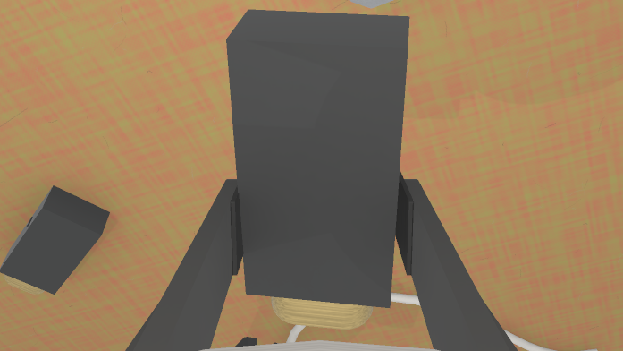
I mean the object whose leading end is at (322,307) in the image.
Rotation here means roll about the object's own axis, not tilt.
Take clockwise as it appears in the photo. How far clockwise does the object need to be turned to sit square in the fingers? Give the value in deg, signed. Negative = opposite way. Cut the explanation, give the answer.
-8

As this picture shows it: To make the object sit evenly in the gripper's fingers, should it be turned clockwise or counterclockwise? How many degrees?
8° counterclockwise
